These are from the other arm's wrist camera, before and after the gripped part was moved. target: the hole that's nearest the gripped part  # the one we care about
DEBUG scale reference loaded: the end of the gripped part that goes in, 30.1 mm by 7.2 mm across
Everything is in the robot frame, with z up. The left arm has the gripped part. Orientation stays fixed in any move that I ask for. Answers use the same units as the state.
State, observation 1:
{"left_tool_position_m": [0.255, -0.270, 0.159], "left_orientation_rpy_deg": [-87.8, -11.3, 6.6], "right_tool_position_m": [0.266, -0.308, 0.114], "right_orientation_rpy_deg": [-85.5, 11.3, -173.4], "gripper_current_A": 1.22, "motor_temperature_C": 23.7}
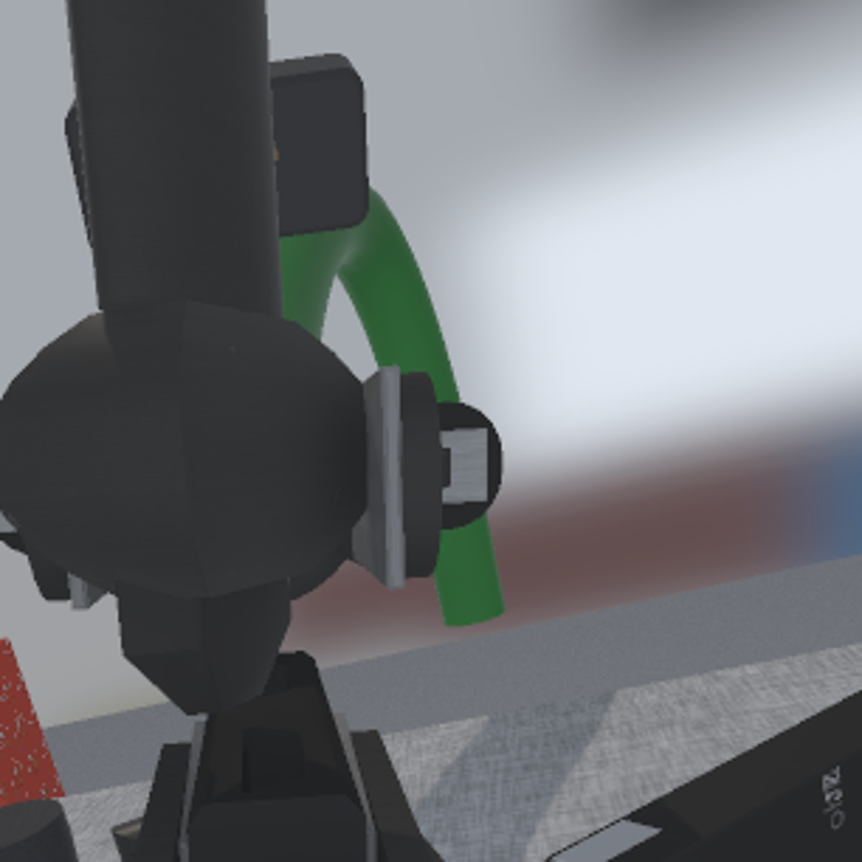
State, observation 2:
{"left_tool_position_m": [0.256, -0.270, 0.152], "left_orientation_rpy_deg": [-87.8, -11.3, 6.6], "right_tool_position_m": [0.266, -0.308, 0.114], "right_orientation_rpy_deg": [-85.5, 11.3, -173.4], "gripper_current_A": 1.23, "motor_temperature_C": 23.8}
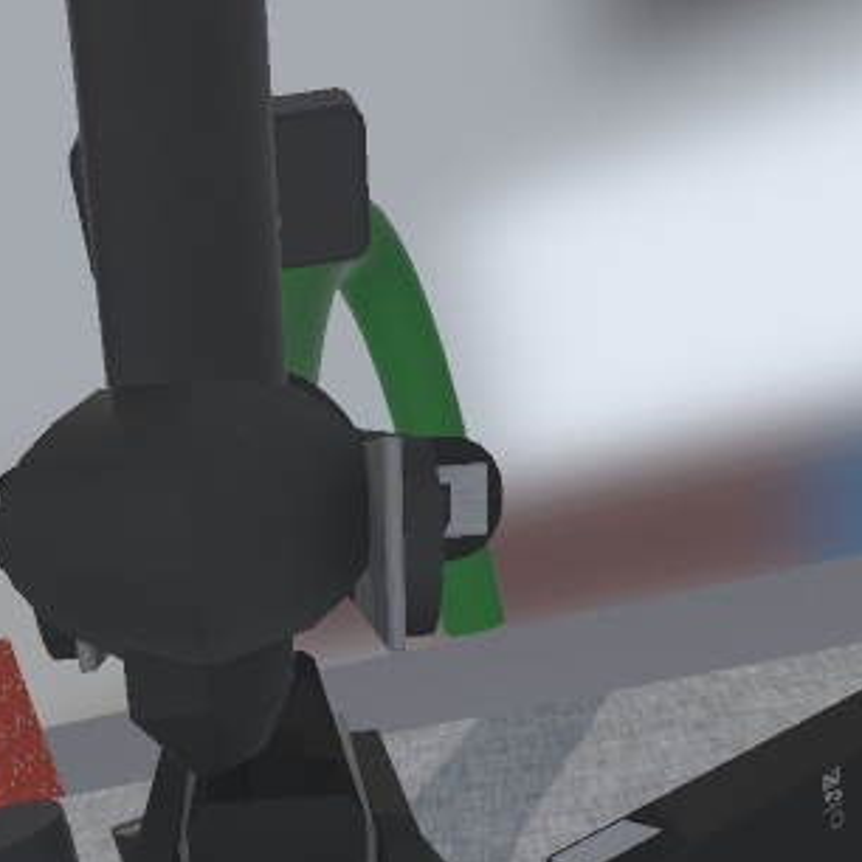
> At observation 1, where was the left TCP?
[0.255, -0.270, 0.159]
